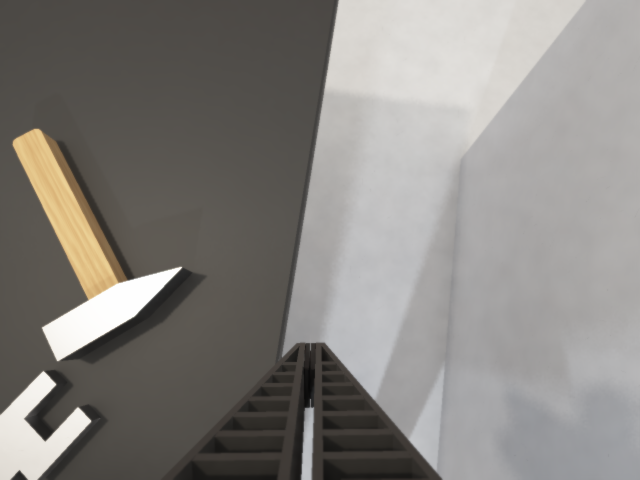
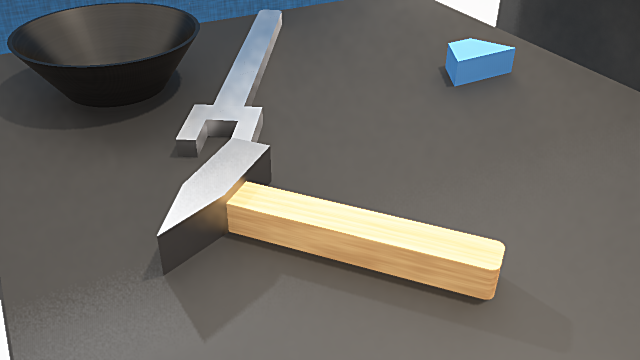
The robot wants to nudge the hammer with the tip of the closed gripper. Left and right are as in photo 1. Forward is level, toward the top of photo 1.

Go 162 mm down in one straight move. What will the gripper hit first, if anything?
Nothing
